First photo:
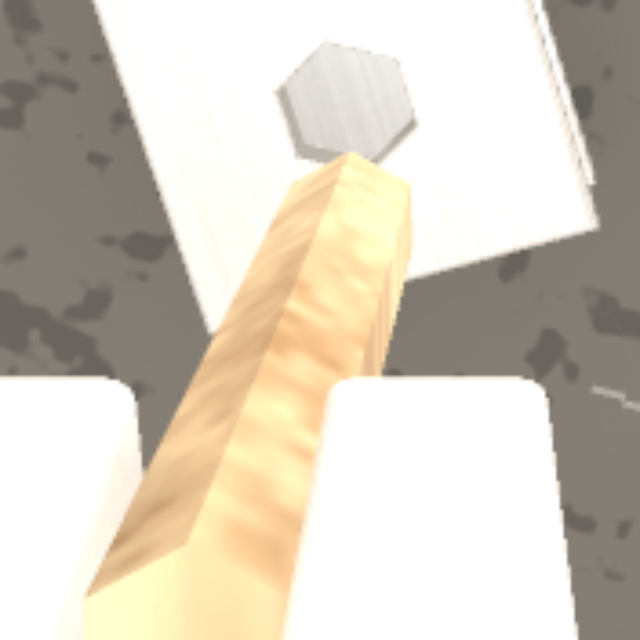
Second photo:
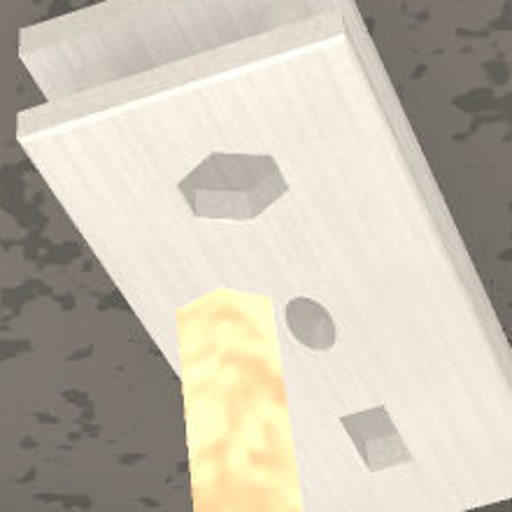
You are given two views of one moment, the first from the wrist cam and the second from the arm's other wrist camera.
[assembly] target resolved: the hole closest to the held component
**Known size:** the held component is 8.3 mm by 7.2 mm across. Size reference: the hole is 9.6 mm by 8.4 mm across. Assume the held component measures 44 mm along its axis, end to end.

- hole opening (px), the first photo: [346, 109]
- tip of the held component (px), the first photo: [351, 217]
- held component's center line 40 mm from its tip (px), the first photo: [213, 594]
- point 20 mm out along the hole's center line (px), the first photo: [304, 217]
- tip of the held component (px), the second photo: [225, 320]
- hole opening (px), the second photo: [233, 188]
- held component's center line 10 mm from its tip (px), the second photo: [241, 451]
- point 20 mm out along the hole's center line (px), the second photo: [261, 416]
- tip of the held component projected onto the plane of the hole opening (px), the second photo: [209, 172]
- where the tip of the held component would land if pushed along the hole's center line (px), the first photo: [374, 144]
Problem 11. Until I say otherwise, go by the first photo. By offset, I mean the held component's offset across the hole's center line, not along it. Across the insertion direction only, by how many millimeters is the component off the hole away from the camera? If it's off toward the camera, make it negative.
+1.7 mm
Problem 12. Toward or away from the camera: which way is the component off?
Away from the camera
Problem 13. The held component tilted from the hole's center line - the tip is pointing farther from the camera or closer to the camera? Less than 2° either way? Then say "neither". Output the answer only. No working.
neither
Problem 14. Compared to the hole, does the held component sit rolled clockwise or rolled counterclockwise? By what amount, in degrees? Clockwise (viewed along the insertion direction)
clockwise, 16°
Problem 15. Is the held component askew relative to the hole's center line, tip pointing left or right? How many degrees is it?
right, 1°
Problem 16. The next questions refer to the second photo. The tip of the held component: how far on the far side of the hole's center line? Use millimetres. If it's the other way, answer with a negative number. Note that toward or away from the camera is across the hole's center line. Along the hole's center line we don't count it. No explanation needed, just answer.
-2.4
